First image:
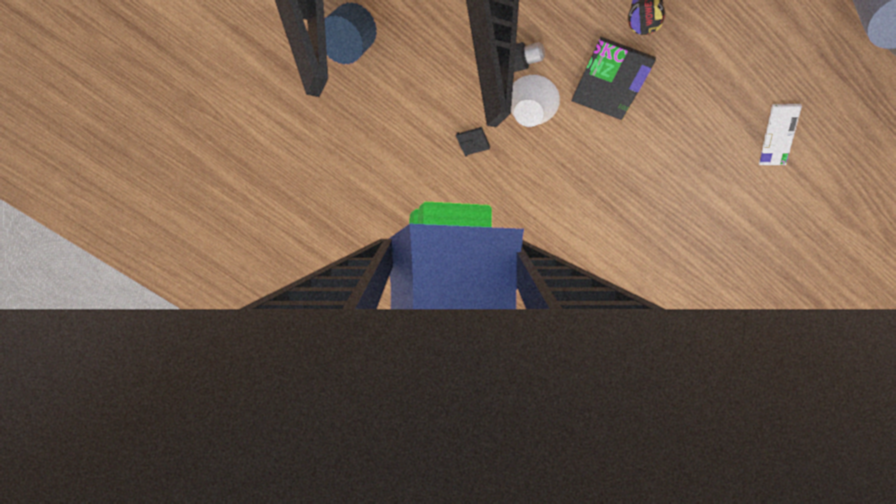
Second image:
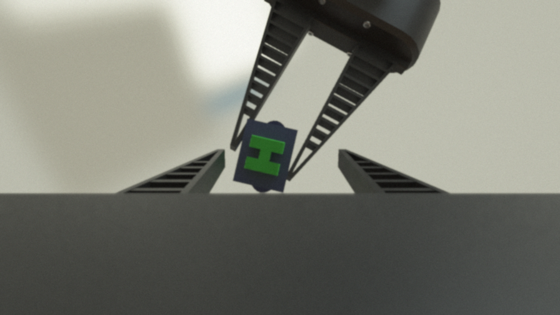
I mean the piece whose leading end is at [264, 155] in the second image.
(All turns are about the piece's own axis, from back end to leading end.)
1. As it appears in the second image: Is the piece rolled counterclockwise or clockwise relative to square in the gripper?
counterclockwise
